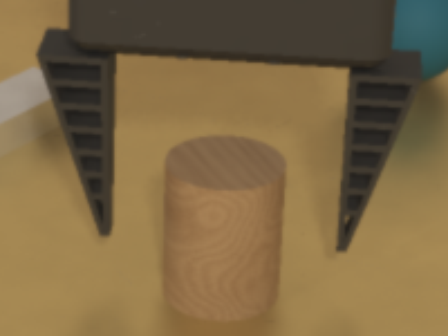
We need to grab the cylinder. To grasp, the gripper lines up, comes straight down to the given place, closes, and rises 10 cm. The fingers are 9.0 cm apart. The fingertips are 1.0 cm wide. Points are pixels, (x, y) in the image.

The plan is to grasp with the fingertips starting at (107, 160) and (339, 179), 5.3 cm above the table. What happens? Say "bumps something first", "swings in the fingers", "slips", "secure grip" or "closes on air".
secure grip
